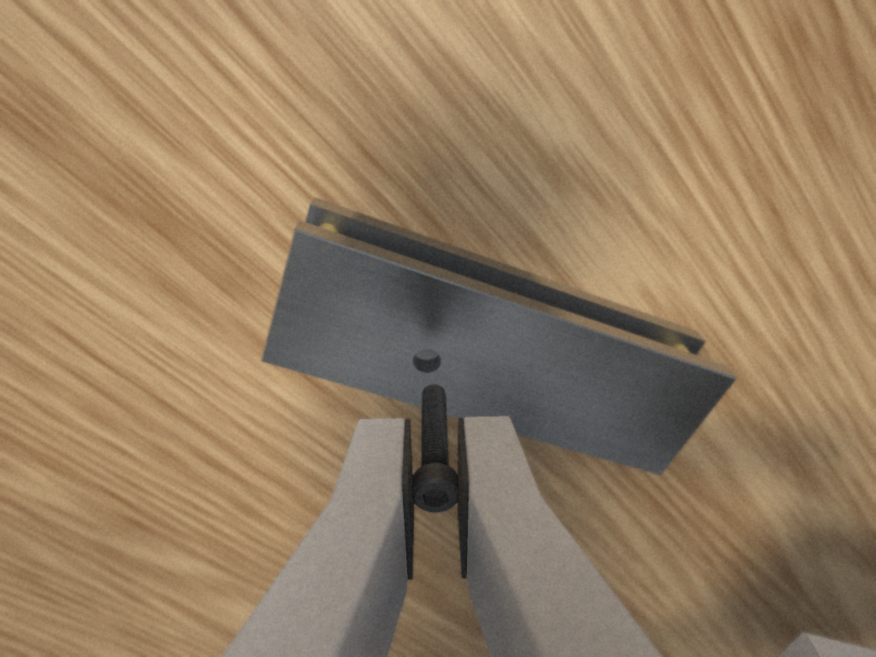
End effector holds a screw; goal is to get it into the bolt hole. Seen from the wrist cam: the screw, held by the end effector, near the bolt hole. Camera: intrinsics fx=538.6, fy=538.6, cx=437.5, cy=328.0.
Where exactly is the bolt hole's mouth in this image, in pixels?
(427, 361)
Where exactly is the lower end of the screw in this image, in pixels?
(433, 393)
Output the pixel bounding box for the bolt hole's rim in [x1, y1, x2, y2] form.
[412, 349, 441, 372]
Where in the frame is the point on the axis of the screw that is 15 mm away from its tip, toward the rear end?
(434, 443)
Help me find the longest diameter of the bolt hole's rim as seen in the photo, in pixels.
28
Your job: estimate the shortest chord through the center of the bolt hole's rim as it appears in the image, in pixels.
24
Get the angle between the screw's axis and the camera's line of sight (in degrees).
37
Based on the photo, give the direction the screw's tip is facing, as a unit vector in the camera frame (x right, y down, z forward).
[-0.02, -0.50, 0.87]
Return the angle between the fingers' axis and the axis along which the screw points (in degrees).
0
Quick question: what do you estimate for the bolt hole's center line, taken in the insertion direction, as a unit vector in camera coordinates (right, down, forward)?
[-0.02, -0.50, 0.87]
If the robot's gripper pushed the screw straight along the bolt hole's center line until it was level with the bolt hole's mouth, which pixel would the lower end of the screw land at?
(433, 358)
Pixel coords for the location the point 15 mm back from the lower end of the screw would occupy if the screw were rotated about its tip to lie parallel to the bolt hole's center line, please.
(434, 443)
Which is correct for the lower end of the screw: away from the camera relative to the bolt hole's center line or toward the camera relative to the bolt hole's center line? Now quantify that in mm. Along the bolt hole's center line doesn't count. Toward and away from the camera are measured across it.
0.7 mm toward
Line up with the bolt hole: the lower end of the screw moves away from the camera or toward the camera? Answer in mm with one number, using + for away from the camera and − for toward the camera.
0.7
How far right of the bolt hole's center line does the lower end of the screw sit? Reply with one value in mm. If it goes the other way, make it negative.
1.4
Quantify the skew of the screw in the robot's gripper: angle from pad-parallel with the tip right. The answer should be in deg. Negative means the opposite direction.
0
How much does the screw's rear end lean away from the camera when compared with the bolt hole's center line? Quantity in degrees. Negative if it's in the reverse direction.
0
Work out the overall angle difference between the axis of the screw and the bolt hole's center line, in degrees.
0
